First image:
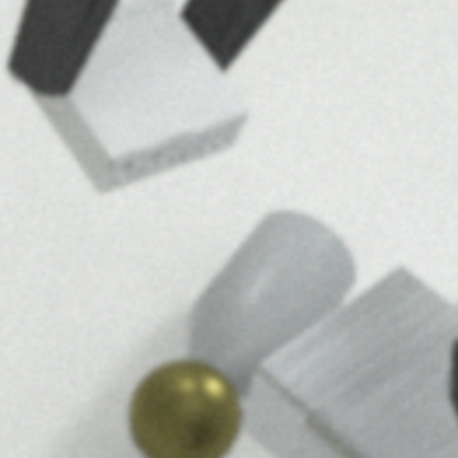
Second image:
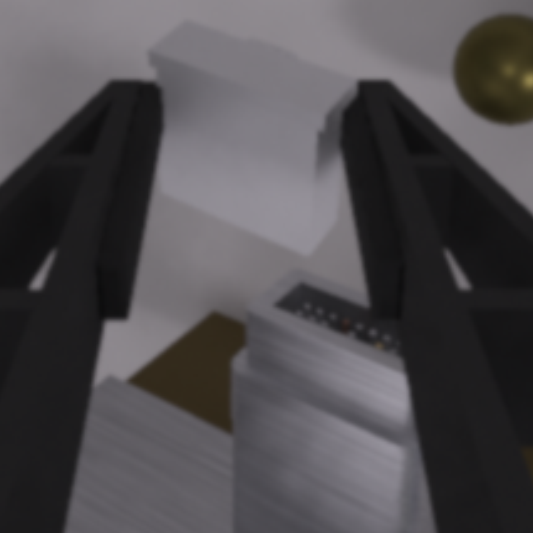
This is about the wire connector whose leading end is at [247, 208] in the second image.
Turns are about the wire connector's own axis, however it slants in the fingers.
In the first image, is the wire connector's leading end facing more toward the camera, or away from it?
toward

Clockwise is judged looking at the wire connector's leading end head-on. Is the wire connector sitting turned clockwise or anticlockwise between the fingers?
anticlockwise
